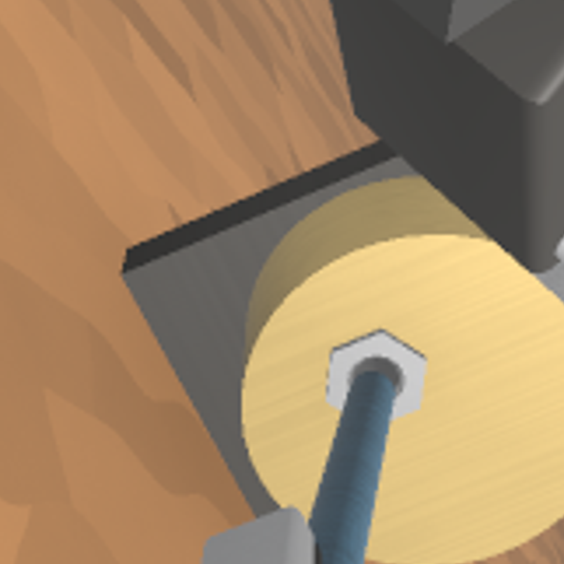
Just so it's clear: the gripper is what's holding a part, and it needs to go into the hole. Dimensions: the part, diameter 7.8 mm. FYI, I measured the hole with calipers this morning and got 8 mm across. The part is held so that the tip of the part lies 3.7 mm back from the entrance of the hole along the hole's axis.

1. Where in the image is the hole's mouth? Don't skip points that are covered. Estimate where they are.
[376, 381]
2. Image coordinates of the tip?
[371, 393]
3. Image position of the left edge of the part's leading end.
[348, 395]
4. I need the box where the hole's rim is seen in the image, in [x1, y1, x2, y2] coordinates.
[352, 360, 399, 402]
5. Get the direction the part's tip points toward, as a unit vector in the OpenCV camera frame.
[0.11, -0.06, 0.99]
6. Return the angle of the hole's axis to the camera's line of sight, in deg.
31
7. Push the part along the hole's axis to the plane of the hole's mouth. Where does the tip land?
[370, 382]
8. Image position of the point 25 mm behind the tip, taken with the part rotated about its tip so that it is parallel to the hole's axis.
[381, 481]
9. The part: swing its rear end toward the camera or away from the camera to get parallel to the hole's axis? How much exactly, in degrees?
16 degrees away
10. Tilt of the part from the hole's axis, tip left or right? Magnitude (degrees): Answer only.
6 degrees right
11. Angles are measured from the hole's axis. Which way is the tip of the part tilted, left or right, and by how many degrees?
Right, 6 degrees
